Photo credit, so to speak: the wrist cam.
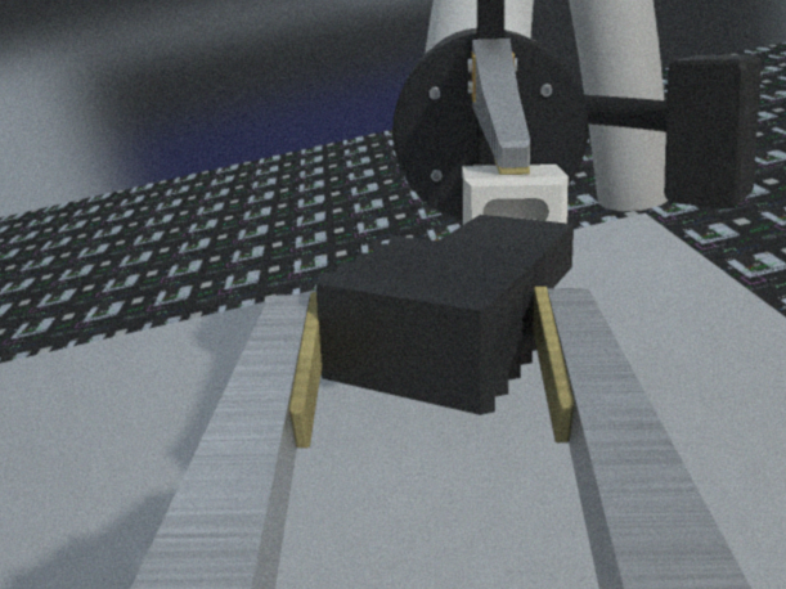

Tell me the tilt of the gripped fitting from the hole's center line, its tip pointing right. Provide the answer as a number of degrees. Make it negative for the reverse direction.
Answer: 24.2
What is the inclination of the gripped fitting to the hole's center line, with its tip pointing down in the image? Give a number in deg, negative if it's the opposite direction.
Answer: -2.6
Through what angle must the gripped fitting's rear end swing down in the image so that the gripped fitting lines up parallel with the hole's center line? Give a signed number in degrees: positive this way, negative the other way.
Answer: -2.6
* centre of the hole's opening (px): (515, 212)
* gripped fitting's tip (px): (534, 232)
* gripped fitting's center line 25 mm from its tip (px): (495, 264)
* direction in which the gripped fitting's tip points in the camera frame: [0.45, -0.25, 0.86]
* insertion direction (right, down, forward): [0.05, -0.23, 0.97]
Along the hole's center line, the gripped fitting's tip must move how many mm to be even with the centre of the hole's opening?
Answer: Unclear from nearly end-on: probably 19 to 38 mm. A side view would settle it.
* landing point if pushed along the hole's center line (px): (524, 212)
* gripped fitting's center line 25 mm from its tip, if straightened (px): (549, 262)
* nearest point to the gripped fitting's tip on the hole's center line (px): (524, 232)
